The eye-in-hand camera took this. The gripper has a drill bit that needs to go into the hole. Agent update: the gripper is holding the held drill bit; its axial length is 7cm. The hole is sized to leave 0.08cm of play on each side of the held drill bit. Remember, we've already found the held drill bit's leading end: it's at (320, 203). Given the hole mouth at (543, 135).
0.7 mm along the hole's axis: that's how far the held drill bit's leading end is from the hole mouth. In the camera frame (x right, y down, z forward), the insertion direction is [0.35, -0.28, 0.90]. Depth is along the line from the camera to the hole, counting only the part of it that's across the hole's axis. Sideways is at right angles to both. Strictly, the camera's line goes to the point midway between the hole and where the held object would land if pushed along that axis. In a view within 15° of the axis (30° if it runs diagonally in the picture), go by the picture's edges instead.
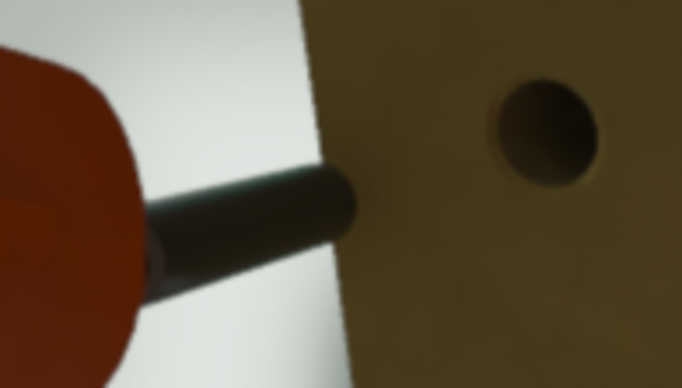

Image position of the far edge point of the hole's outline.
(500, 158)
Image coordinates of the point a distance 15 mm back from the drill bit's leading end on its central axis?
(233, 228)
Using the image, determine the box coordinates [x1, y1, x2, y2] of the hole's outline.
[493, 81, 595, 189]
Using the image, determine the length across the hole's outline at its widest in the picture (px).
111 px
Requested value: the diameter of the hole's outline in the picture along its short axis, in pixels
98 px
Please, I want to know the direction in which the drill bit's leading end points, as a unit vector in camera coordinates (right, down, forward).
[0.21, -0.12, 0.97]
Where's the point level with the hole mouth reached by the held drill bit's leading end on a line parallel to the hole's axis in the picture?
(324, 200)
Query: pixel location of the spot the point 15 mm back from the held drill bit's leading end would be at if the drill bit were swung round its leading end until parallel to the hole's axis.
(207, 261)
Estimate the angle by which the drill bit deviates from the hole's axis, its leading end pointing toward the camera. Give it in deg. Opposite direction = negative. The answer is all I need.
-11
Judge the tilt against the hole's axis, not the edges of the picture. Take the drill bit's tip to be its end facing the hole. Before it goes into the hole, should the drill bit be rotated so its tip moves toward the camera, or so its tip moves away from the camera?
It should be rotated so its tip moves toward the camera.
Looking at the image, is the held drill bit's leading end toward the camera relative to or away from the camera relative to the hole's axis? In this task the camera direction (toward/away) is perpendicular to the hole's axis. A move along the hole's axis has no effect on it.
Away
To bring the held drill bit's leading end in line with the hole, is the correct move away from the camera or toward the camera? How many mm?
Toward, 19 mm
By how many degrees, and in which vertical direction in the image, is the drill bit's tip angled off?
4° down
